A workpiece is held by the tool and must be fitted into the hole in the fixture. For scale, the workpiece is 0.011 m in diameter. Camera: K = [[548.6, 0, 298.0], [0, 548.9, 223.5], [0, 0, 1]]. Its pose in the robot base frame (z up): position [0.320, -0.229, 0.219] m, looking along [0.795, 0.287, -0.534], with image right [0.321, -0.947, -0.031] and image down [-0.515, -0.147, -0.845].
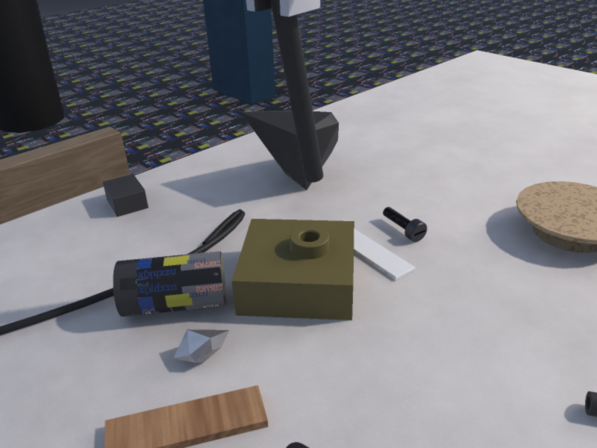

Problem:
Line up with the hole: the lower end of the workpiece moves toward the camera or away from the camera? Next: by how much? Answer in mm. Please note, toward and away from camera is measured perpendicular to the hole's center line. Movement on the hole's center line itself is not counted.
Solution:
Toward, 5.1 mm
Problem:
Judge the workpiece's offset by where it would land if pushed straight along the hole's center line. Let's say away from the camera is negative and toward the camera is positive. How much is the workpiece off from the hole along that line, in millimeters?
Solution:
-5.1 mm
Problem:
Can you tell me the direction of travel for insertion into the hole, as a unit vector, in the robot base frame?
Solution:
[0.00, 0.00, -1.00]
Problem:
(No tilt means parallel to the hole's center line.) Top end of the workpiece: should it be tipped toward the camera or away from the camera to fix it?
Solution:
away
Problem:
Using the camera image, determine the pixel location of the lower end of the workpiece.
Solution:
(314, 176)
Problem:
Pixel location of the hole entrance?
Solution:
(309, 235)
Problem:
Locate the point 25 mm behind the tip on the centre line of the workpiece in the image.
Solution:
(307, 140)
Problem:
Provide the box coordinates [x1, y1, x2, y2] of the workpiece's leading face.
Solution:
[304, 170, 323, 182]
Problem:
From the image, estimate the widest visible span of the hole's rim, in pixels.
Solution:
19 px
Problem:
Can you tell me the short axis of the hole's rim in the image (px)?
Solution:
11 px
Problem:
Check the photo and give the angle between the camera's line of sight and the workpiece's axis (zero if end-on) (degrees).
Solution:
54 degrees
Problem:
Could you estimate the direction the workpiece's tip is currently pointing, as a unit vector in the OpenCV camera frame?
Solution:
[0.16, 0.74, 0.65]
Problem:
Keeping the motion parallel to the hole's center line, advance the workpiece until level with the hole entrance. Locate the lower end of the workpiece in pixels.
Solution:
(315, 231)
